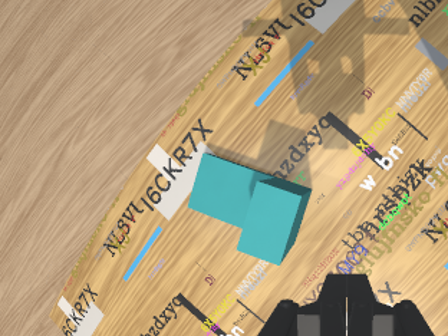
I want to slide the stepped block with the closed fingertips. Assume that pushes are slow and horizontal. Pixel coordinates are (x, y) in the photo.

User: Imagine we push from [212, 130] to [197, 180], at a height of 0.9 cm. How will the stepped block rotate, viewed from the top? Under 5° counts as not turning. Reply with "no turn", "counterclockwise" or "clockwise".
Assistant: counterclockwise

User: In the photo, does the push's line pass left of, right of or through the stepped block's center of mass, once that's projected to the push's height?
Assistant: Left of it

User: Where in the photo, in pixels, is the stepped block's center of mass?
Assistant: [263, 208]

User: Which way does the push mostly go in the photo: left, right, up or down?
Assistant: down
